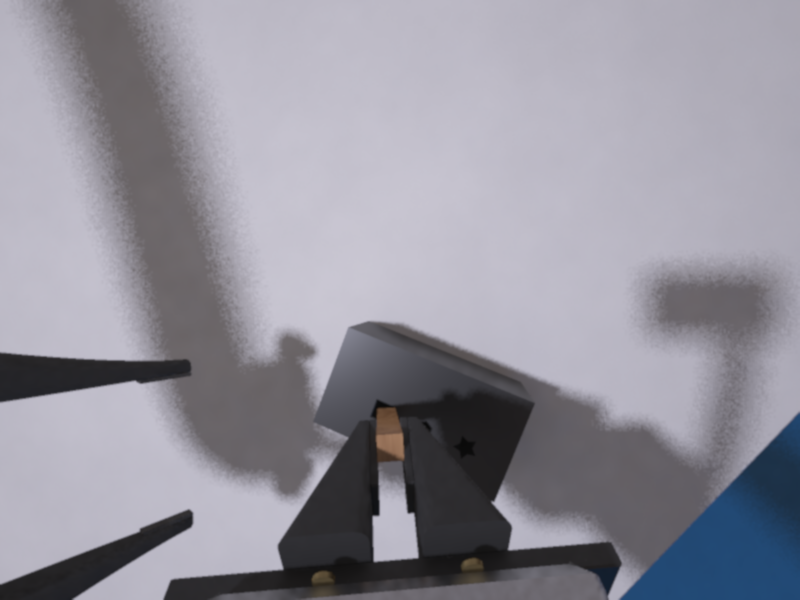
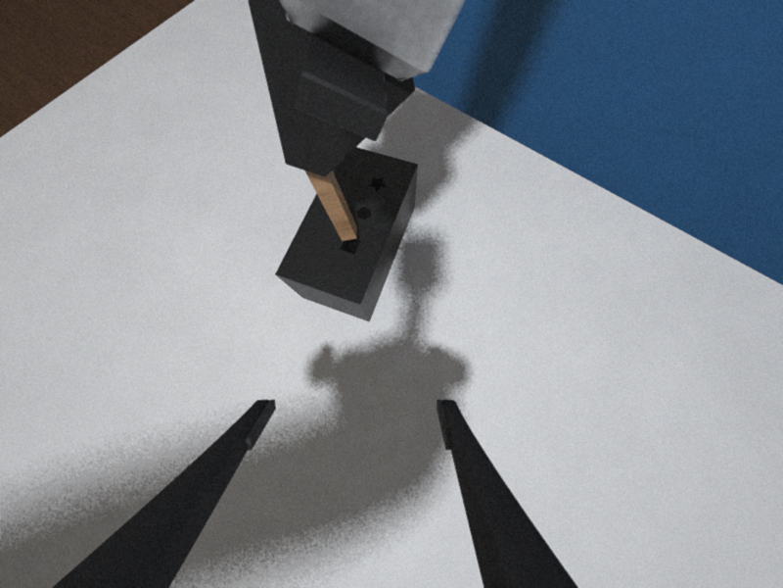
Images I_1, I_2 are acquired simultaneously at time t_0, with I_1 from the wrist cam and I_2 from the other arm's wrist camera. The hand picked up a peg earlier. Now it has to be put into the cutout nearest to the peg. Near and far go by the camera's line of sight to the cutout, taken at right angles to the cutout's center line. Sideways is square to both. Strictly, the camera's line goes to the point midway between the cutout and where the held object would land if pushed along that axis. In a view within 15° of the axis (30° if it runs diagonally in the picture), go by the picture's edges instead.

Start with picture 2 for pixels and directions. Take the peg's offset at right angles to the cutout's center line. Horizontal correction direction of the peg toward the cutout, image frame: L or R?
L

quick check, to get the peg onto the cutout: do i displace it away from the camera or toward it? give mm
toward the camera, 2.9 mm

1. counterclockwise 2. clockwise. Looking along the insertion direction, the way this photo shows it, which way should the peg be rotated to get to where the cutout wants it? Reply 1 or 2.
2

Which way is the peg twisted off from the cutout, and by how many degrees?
Counterclockwise, 25°

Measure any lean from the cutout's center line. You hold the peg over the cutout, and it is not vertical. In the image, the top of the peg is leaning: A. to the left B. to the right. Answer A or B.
A

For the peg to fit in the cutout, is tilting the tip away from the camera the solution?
Yes
